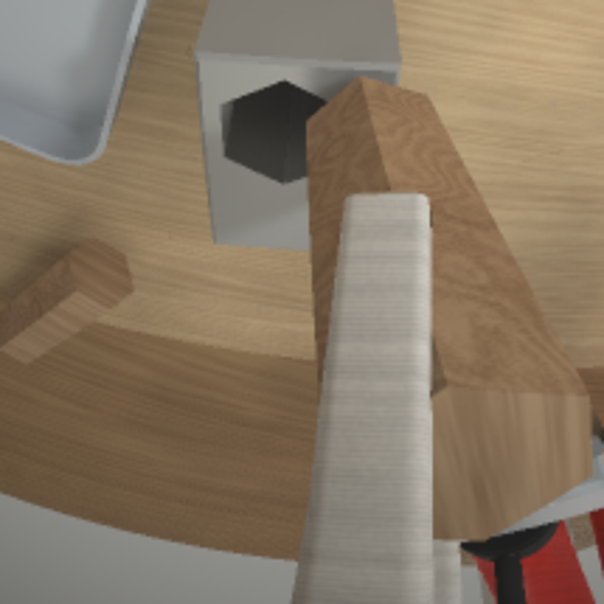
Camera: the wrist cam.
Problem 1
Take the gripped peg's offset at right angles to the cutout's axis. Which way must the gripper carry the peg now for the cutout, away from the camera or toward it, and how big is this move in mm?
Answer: Away from the camera, 5.6 mm.

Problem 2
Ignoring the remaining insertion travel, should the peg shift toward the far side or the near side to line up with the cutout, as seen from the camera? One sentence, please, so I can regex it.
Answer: It should shift toward the far side.

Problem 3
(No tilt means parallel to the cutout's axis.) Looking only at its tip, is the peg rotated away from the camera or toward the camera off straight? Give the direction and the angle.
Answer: Away from the camera, 19°

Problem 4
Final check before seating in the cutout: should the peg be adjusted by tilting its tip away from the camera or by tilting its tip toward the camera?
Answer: It should be adjusted by tilting its tip 19° toward the camera.

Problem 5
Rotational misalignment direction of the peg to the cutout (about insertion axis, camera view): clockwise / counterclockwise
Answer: counterclockwise

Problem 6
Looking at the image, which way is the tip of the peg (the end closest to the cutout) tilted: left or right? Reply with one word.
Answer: left

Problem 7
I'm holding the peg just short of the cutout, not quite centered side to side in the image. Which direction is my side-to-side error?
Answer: Rightward.

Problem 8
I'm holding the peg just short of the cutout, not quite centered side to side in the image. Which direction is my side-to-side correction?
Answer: Leftward.
